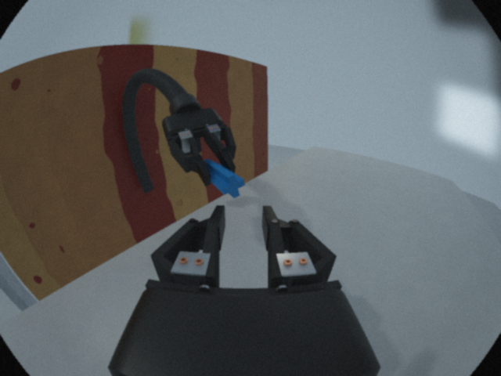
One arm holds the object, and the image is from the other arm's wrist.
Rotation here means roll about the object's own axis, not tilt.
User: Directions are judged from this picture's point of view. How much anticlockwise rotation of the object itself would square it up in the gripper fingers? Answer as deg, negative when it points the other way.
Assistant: -6.6
